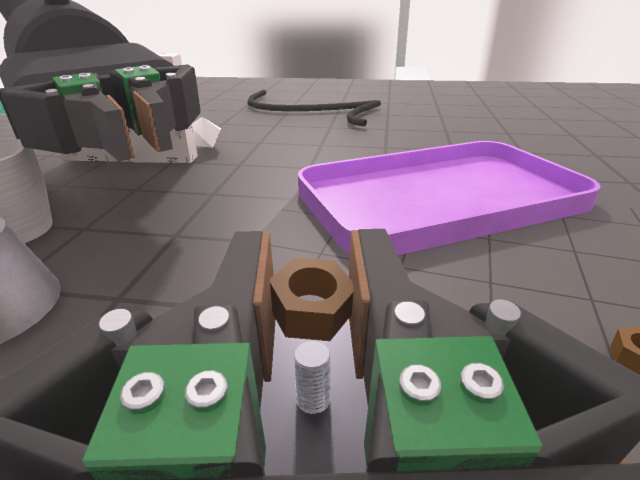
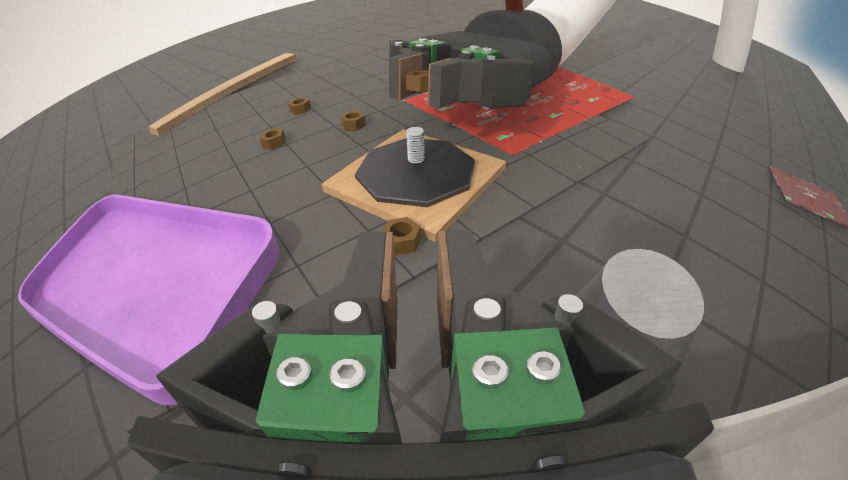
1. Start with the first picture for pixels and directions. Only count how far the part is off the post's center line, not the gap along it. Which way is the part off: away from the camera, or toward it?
toward

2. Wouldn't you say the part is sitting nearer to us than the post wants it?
Yes

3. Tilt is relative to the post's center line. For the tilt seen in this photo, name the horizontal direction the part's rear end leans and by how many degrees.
Right, 4°

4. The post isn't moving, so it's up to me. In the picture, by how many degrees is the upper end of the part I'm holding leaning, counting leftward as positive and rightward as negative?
-4°

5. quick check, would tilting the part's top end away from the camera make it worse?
no
